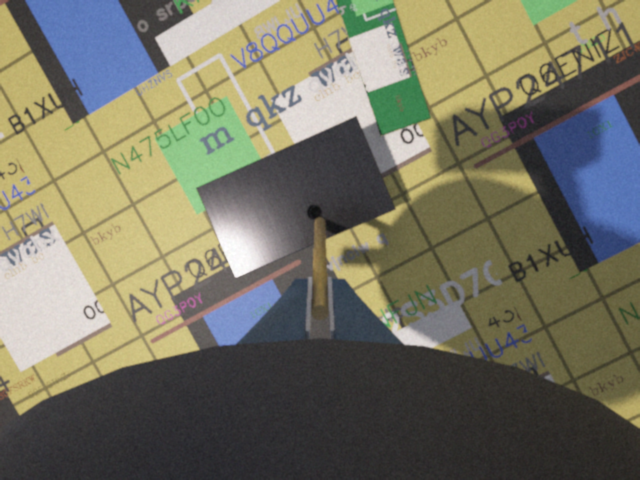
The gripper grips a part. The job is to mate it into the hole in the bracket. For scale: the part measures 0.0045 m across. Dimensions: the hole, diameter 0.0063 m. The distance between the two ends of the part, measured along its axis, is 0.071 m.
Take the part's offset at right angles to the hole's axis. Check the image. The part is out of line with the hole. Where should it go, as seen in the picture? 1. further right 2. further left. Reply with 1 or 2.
2
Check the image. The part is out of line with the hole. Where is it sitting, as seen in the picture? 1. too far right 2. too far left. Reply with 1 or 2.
1
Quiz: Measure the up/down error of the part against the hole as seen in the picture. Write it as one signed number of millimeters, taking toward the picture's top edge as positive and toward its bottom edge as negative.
-4.4 mm
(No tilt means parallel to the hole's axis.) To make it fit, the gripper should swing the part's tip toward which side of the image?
Right
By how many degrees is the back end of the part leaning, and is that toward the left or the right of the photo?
3°, toward the right.
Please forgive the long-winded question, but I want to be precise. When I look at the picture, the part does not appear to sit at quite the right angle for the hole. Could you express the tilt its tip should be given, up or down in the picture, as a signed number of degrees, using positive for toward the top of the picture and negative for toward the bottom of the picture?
-18°
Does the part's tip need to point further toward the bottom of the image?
Yes
